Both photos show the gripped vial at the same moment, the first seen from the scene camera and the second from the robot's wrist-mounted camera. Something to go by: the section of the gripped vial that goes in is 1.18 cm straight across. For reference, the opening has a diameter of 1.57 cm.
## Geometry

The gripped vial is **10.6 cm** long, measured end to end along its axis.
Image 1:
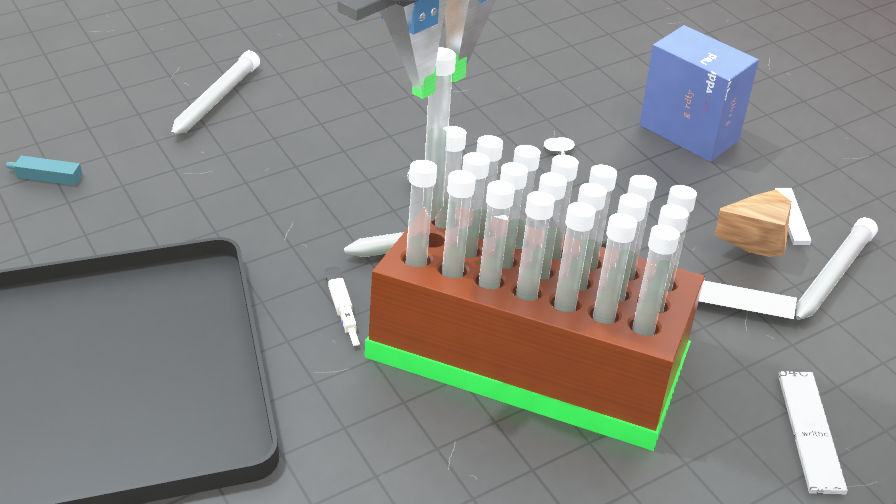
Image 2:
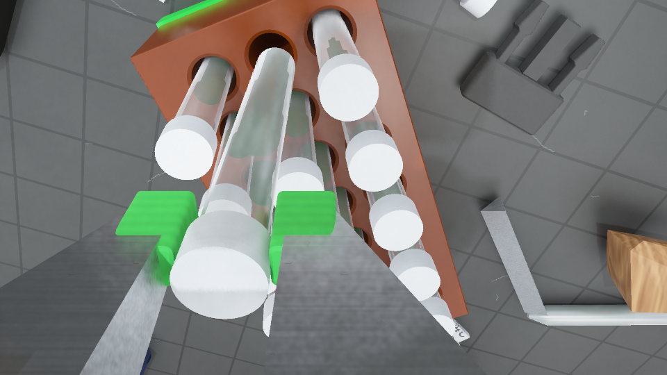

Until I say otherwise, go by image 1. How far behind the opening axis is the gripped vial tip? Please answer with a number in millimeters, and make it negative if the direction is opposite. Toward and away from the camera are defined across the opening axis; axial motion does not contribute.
4.3

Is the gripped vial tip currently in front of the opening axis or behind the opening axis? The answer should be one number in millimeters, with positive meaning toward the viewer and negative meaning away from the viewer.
-4.3

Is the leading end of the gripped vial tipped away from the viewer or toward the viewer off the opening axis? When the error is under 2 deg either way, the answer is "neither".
away

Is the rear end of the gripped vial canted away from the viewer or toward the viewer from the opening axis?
toward

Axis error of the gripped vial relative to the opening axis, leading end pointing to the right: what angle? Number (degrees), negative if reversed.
1

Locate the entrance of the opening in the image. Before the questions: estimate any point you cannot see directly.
(431, 238)

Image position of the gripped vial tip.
(432, 219)

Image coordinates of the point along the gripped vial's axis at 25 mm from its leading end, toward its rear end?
(434, 183)

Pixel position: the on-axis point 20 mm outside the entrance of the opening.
(434, 208)

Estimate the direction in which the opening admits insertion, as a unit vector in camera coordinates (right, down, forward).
[-0.08, 0.82, 0.56]

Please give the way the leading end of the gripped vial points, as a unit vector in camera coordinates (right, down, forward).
[-0.06, 0.78, 0.62]

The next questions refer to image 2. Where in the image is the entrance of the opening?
(271, 56)

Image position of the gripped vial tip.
(278, 55)

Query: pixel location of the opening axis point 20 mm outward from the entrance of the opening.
(269, 75)

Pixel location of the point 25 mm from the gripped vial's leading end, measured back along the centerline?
(271, 83)

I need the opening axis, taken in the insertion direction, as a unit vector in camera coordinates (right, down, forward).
[-0.07, -0.52, 0.85]

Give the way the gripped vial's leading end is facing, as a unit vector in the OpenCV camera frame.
[0.00, -0.55, 0.84]

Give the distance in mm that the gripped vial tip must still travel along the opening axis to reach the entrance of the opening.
10.3 mm

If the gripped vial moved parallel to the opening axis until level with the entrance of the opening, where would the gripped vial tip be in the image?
(279, 47)

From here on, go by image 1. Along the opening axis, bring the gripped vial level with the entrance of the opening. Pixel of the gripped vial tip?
(430, 234)

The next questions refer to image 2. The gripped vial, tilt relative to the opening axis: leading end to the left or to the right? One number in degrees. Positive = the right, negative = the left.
4

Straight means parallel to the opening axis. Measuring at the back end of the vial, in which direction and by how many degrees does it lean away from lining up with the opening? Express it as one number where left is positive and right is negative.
+4°
